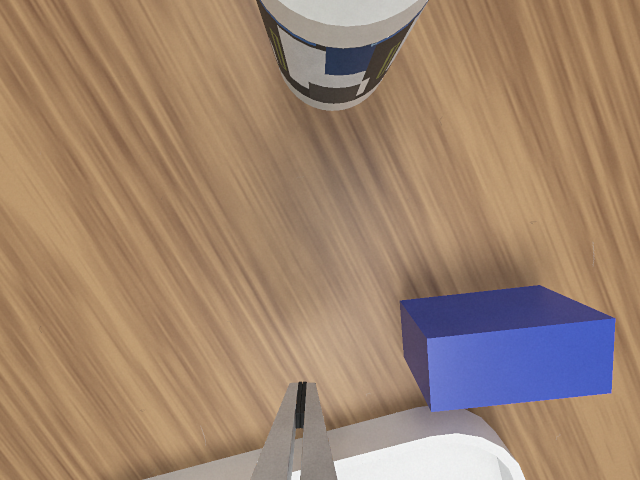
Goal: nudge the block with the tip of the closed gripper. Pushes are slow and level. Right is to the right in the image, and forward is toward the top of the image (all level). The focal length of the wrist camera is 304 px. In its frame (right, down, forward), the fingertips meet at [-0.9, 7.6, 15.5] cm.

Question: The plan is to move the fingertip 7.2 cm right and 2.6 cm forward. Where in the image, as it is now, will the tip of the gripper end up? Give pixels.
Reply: [448, 340]

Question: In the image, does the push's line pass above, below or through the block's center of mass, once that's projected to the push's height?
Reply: Above it

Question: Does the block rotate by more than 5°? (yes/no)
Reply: yes

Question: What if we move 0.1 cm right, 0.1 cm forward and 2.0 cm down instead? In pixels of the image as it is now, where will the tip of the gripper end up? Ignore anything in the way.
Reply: [306, 363]

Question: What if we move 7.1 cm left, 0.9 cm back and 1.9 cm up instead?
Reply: [144, 433]

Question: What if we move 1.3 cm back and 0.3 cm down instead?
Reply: [303, 405]
